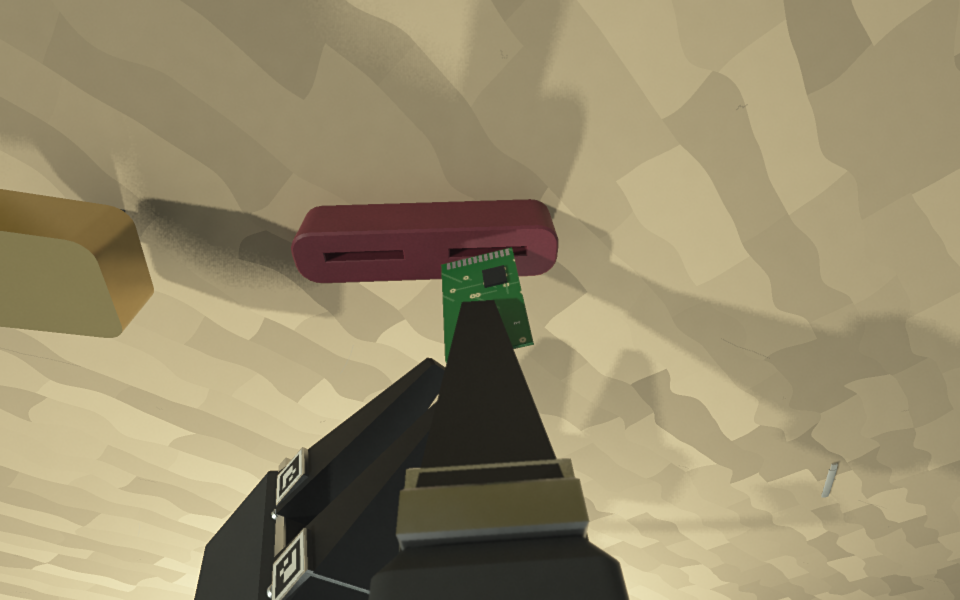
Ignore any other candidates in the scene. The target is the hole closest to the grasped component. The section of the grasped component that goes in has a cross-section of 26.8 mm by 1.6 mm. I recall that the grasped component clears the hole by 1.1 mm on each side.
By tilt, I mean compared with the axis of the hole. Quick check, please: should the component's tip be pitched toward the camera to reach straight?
No

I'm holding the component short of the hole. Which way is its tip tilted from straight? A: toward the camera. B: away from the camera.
A

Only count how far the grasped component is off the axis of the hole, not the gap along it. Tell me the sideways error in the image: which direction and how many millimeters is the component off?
Left, 4.4 mm

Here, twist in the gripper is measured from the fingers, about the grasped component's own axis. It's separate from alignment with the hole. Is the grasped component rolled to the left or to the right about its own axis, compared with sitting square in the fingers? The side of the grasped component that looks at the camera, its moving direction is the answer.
left

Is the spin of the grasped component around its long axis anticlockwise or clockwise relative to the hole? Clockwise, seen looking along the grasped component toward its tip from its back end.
anticlockwise

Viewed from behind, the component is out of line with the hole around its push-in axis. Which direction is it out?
Counterclockwise

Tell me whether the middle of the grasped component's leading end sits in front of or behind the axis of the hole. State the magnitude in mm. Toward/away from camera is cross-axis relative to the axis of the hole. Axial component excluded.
0.5 mm in front

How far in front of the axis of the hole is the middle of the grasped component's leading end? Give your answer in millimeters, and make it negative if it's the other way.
+0.5
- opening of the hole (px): (488, 252)
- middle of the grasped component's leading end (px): (476, 257)
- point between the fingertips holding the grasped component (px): (479, 318)
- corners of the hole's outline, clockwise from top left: (449, 249), (526, 246), (526, 255), (449, 257)
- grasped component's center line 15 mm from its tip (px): (480, 284)
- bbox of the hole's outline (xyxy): [449, 246, 526, 257]
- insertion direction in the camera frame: [-0.05, -0.63, 0.77]
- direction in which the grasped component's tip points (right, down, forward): [-0.09, -0.68, 0.72]
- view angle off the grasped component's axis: 38 degrees
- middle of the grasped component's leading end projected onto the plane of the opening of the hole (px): (476, 252)
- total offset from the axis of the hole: 4.4 mm
